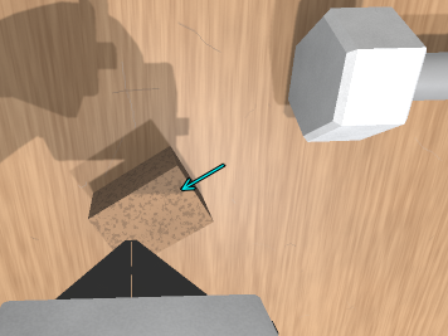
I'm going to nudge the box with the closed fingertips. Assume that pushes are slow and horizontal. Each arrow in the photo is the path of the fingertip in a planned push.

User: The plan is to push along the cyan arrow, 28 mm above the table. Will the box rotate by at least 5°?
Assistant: No
